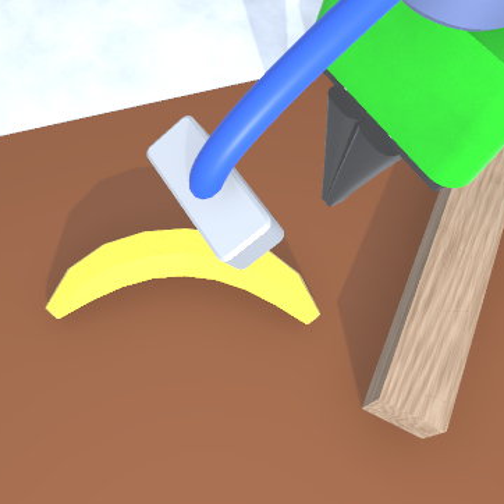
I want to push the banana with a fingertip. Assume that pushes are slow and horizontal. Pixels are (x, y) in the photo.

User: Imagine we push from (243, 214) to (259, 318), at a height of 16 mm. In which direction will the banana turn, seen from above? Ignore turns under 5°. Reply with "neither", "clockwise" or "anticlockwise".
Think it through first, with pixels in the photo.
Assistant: In the photo, it goes mostly down.
The center of mass is at (184, 265).
The push's line passes right of the center of mass.
Pushing down, right of the center of mass, turns it clockwise.
Answer: clockwise
